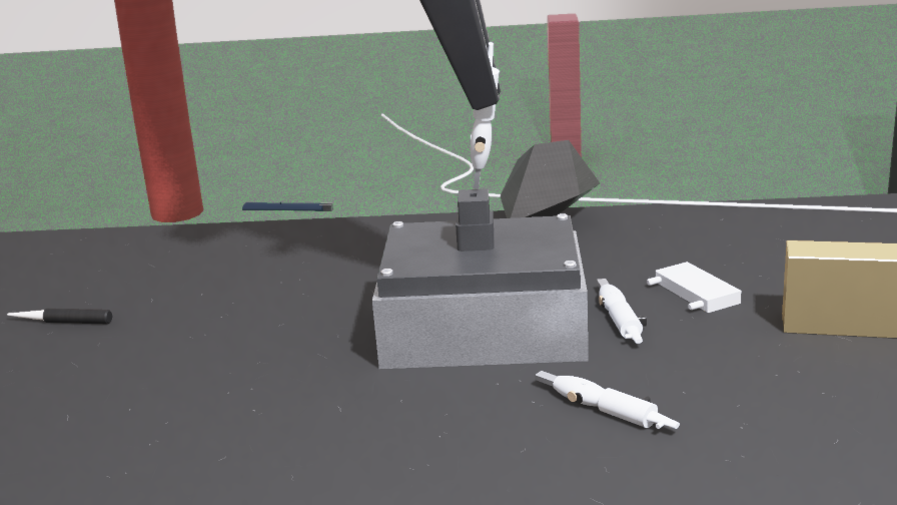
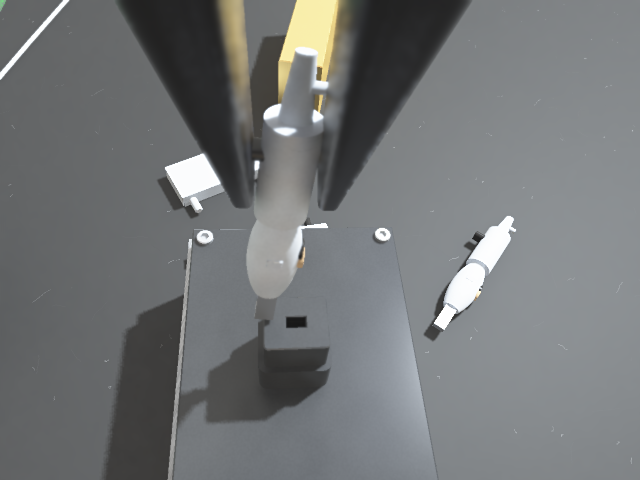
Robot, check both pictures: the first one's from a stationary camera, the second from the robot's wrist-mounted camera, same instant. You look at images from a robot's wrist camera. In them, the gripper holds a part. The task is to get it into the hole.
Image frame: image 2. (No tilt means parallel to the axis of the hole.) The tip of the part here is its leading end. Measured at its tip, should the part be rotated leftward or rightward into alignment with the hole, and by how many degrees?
Rightward, 6°
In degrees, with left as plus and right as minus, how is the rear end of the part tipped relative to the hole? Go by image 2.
-6°
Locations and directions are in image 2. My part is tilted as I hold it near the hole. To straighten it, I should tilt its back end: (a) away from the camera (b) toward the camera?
b
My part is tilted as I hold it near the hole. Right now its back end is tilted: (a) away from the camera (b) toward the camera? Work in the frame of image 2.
a
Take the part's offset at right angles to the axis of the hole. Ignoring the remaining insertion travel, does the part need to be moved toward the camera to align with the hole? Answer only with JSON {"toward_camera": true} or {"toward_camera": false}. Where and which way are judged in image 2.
{"toward_camera": true}
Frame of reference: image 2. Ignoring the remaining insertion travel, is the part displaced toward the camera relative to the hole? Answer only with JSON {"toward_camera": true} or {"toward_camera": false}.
{"toward_camera": false}
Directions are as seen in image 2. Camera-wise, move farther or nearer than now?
Nearer
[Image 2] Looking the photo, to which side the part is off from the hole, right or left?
Left
